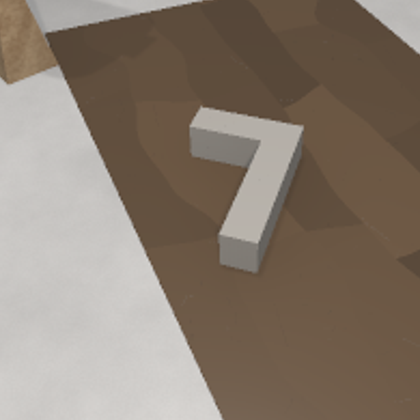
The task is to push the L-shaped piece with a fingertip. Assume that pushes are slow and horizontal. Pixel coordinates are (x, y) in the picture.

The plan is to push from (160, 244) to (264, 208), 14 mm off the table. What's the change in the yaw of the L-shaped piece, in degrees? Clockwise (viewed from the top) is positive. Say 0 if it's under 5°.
-27

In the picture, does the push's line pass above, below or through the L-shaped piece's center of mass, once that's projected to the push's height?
Below it

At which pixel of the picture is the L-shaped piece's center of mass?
(253, 173)
